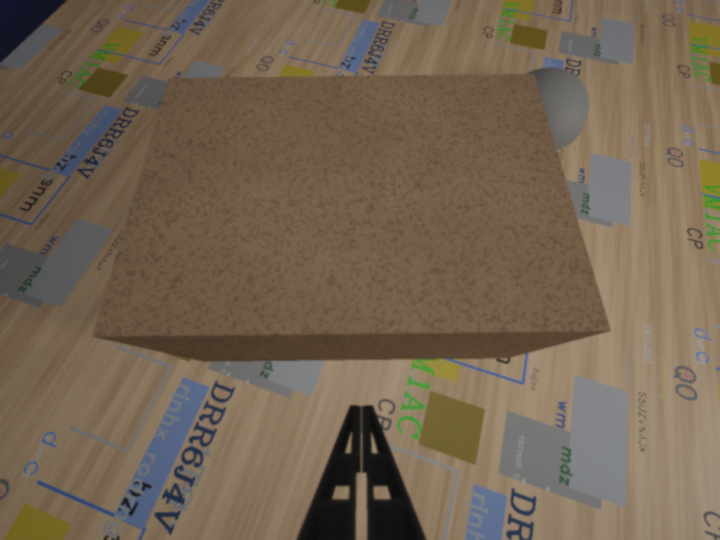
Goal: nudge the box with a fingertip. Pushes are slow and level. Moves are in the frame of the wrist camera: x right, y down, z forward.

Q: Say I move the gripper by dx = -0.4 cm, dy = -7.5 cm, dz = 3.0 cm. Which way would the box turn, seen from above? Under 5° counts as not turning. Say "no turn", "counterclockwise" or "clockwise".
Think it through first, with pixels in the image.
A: The push goes from (361, 412) to (352, 217).
In the image, it goes mostly up.
The center of mass is at (353, 231). Projected to the push's height, it's at (352, 207).
The push's line passes through the center of mass.
Pushing up, through the center of mass, slides it with almost no turn.
Answer: no turn
